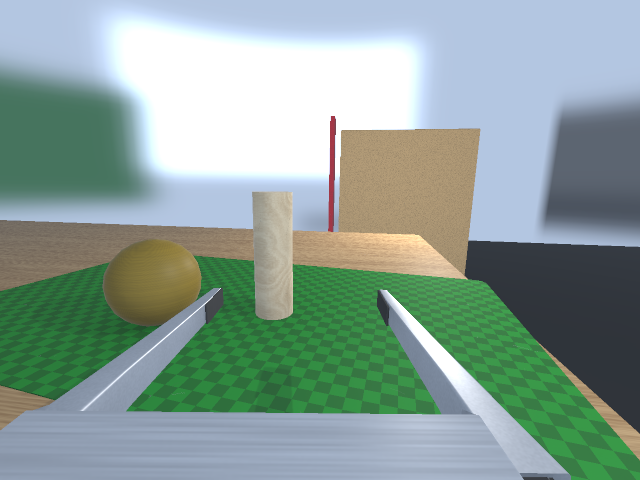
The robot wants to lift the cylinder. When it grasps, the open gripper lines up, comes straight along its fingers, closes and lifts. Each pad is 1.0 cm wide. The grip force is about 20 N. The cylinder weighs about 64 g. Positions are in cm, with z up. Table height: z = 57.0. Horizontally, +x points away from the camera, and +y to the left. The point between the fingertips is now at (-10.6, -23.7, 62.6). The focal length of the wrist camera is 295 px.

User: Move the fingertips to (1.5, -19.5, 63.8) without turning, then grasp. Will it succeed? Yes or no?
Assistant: Yes

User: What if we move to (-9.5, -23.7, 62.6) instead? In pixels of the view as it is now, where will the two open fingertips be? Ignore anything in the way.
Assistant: (229, 289) and (373, 290)

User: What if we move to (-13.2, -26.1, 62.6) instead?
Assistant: (255, 316) and (435, 318)

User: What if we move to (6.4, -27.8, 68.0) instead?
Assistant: (308, 193) and (387, 194)

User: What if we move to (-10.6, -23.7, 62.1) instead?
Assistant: (223, 304) and (376, 306)

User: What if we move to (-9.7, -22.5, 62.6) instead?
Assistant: (208, 290) and (354, 291)

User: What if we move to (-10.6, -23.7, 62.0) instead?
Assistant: (224, 305) and (376, 307)

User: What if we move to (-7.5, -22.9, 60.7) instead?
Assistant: (227, 305) and (355, 306)

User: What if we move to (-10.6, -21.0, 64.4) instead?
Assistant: (174, 265) and (331, 267)
